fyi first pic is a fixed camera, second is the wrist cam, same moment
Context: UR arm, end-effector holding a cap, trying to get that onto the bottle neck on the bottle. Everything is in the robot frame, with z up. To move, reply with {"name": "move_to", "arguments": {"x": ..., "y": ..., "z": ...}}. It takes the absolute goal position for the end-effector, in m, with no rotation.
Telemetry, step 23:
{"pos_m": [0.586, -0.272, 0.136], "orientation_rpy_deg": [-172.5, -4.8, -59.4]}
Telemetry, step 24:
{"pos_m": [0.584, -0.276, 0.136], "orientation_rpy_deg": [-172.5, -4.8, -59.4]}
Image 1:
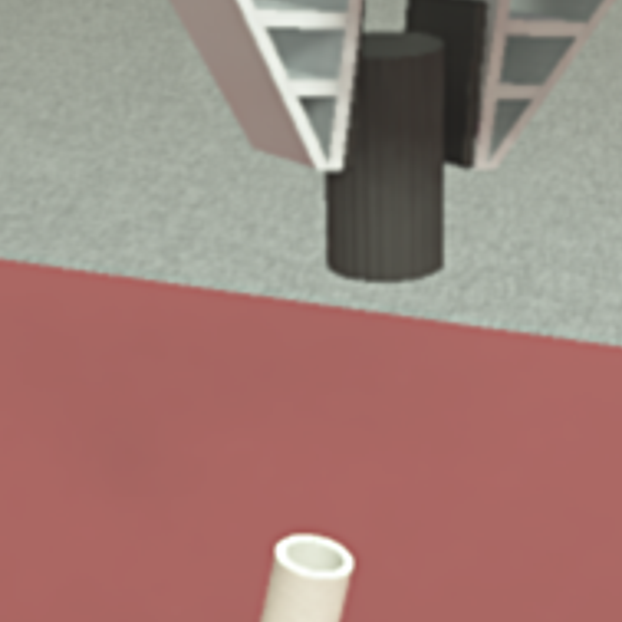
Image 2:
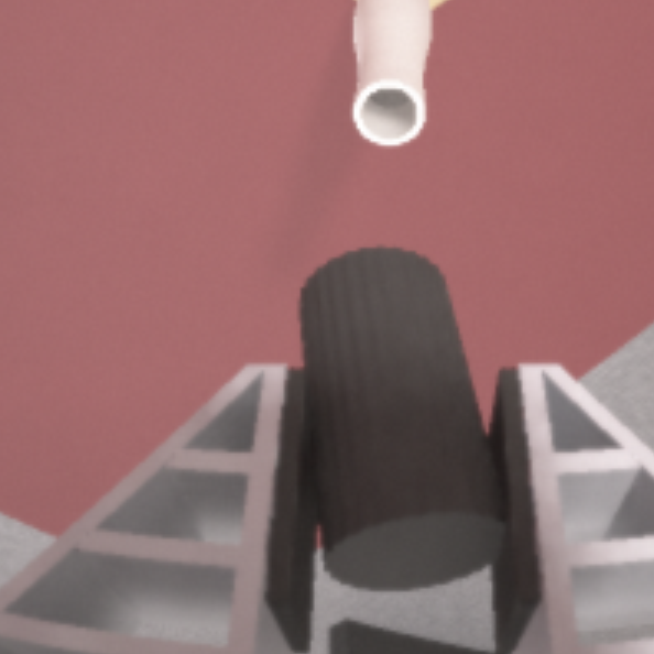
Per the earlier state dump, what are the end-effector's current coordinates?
[0.584, -0.276, 0.136]

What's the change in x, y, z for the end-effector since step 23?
[-0.002, -0.004, 0.000]

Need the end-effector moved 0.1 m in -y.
{"name": "move_to", "arguments": {"x": 0.584, "y": -0.376, "z": 0.136}}

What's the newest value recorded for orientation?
[-172.5, -4.8, -59.4]
